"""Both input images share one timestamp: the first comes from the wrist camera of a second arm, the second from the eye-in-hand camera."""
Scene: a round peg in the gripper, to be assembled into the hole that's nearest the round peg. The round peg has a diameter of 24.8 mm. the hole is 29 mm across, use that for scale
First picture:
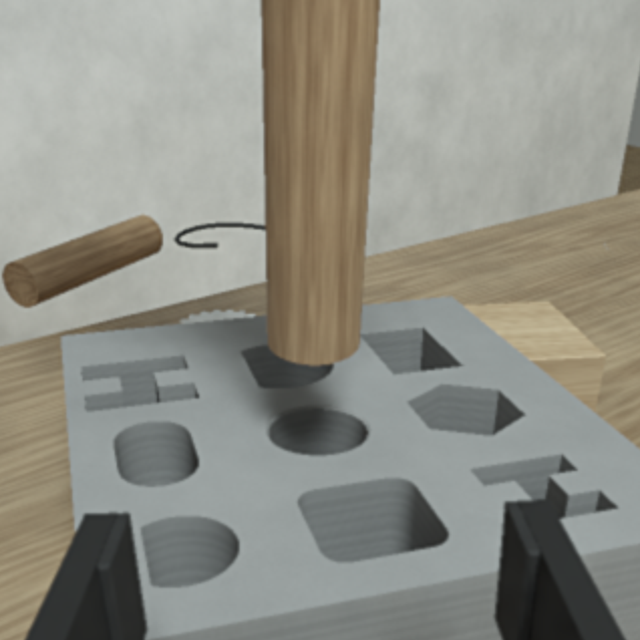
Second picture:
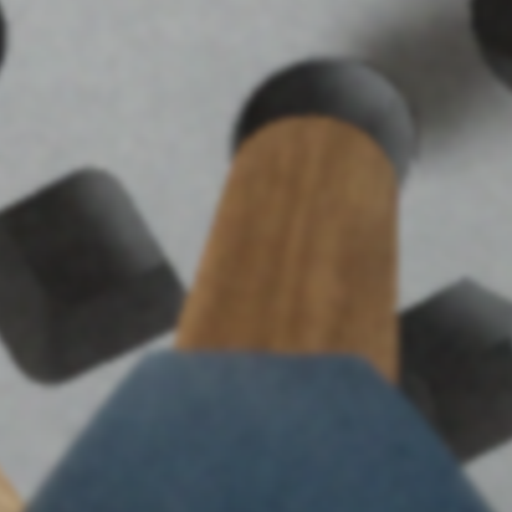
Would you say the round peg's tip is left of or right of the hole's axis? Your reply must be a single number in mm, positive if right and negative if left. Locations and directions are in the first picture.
-1.1

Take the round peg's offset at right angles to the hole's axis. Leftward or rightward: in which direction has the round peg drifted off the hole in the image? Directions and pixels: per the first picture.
Leftward

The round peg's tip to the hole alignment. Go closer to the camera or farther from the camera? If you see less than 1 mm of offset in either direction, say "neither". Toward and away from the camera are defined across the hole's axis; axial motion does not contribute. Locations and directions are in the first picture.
farther

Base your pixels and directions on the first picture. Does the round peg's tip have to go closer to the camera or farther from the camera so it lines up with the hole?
farther

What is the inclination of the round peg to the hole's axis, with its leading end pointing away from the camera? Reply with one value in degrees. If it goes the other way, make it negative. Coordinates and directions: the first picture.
6

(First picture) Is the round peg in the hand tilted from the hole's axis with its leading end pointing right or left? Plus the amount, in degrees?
left, 1°
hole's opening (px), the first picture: [318, 429]
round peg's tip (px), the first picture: [313, 341]
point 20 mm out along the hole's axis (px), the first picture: [317, 365]
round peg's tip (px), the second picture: [311, 198]
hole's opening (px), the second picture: [324, 146]
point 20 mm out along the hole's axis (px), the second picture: [332, 183]
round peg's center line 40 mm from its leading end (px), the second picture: [292, 313]
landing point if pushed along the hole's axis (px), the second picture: [301, 145]
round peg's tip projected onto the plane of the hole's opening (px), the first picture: [314, 434]

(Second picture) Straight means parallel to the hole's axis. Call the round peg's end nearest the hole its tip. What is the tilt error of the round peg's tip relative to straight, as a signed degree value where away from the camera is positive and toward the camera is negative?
-2°
